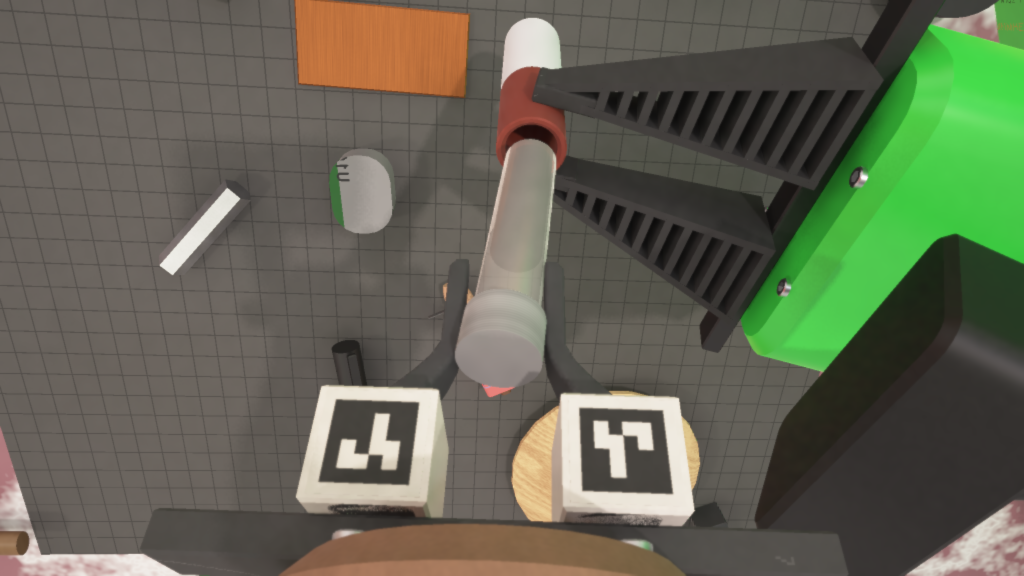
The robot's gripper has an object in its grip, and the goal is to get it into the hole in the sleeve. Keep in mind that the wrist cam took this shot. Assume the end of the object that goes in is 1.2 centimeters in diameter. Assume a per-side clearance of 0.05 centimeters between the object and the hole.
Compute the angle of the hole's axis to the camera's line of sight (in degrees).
31°
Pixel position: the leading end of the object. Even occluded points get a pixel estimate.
[531, 159]
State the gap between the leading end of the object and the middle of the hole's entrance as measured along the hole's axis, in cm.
0.76 cm
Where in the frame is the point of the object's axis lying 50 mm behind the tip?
[506, 310]
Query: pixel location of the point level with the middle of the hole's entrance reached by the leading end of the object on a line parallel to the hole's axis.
[531, 143]
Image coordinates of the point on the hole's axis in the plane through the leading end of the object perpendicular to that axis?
[531, 167]
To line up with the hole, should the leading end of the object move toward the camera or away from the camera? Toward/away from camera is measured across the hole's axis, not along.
away
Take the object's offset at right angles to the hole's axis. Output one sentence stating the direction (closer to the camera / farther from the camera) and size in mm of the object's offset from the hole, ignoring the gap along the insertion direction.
The object is 2.0 mm closer to the camera.
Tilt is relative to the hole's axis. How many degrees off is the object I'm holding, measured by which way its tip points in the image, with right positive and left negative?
5°
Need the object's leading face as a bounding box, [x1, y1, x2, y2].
[508, 139, 554, 179]
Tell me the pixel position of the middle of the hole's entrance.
[531, 150]
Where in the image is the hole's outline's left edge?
[505, 150]
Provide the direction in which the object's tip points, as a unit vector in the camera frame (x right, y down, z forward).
[0.11, -0.68, 0.73]
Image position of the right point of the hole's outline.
[557, 150]
